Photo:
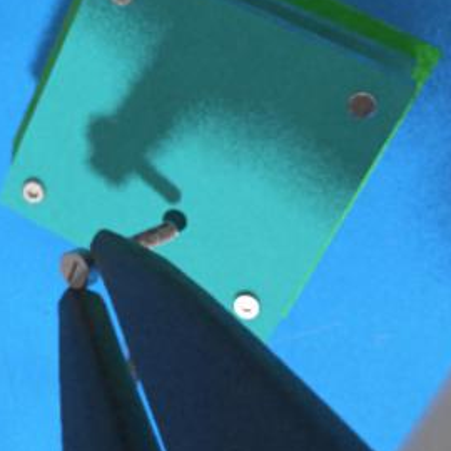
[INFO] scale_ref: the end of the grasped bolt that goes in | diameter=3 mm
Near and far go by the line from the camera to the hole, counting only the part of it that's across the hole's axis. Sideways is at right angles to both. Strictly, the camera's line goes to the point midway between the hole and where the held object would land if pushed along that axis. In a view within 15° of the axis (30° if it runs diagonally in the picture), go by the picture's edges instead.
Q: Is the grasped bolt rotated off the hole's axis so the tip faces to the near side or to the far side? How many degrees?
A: Near side, 11 degrees
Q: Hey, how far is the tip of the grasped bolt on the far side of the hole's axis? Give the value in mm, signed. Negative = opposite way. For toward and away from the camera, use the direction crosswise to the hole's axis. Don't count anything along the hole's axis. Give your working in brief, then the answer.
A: Tip at [170, 230], hole at [174, 220]
Gap along the axis ≈ 6.4 mm
Pushed straight in, it lands at [177, 215]
Its miss has a component of 6.1 px to the near side
Scale that way ≈ 5.59 px/mm
Offset = 6.1 / 5.59 = 1.1 mm
So: -1.1
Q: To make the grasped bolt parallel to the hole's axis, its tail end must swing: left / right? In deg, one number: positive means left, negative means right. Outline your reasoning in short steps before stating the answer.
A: Tip at [170, 230]
20 mm back along its center line: [83, 266]
If it were straight, that would be at [142, 283]
The difference has a component of 60.9 px left
At about 7.19 px/mm, that's 60.9 / 7.19 = 8.5 mm
Its tail end leans asin(8.5 / 20) = 25° that way, so its tip points right
So: -25
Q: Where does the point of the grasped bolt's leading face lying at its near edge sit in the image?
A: [173, 222]
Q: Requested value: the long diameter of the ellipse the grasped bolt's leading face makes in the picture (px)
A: 19 px
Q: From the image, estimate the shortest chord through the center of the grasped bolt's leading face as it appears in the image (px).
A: 14 px
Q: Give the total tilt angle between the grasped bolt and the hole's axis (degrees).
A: 27 degrees
